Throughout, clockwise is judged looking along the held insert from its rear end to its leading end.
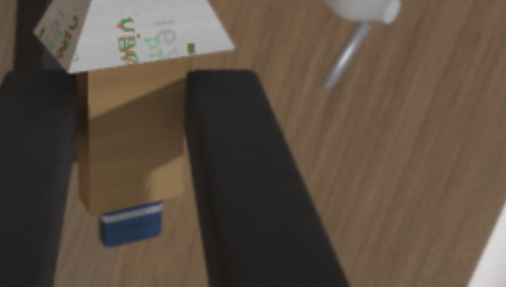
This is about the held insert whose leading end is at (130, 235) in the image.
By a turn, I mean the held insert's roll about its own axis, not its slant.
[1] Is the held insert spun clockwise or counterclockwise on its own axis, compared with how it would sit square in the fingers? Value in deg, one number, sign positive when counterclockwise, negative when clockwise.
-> +22

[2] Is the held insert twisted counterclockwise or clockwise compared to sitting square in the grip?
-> Counterclockwise
